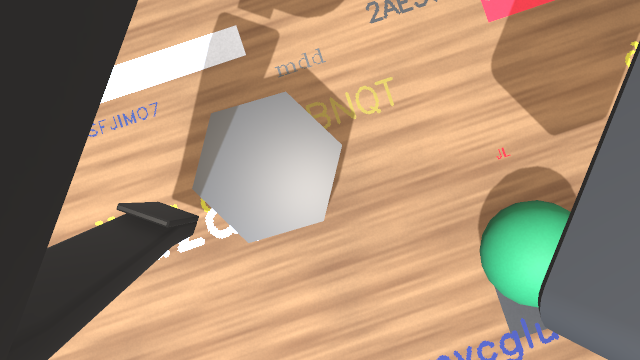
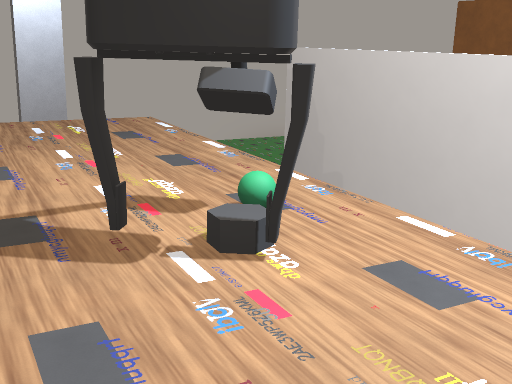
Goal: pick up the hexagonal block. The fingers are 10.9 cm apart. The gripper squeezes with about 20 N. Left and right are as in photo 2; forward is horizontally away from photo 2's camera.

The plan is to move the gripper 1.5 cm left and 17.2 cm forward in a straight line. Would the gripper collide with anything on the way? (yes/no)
yes
